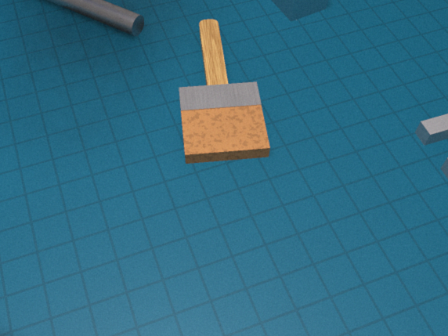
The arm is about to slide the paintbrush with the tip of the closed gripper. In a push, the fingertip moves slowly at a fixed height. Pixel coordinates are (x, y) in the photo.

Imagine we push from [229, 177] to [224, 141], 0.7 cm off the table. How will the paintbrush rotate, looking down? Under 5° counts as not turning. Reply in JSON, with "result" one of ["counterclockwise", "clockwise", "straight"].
{"result": "straight"}
